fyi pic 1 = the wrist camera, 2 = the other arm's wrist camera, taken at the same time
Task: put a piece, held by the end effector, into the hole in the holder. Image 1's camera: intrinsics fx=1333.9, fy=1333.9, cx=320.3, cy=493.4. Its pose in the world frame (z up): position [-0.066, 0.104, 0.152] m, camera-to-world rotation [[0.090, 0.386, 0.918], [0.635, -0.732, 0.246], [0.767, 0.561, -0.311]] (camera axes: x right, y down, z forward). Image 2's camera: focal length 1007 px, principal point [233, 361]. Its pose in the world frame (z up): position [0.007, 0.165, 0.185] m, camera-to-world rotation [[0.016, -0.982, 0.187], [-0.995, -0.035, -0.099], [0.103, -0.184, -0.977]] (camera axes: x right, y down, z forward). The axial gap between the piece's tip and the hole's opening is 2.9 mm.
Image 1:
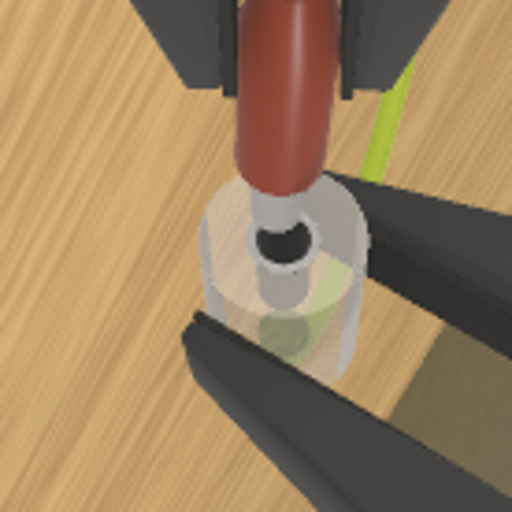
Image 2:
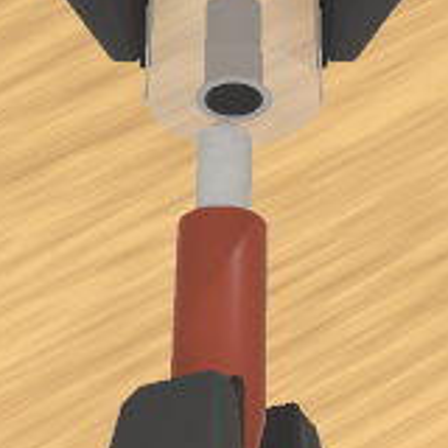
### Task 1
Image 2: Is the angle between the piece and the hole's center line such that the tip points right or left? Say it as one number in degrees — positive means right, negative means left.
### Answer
1.2
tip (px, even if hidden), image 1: [276, 212]
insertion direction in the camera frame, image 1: [-0.03, 0.30, 0.95]
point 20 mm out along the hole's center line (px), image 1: [283, 134]
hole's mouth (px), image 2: [233, 99]
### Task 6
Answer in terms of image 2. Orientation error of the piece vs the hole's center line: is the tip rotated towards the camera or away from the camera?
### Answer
away
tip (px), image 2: [225, 132]
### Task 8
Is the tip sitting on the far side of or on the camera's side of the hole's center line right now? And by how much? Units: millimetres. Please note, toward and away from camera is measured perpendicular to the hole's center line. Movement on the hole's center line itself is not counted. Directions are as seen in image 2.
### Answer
2 mm to the far side
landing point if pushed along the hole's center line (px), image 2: [225, 108]
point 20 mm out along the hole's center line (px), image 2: [233, 280]
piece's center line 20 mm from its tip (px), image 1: [284, 101]
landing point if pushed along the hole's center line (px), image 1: [276, 226]
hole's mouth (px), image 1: [283, 239]
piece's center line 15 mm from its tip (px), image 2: [221, 264]
